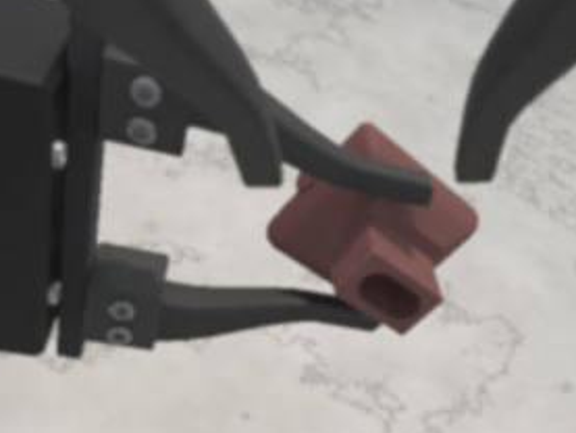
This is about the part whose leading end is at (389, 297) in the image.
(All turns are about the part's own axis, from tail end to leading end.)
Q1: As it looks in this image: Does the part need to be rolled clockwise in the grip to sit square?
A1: no
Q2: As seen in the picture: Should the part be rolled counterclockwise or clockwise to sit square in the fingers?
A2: counterclockwise
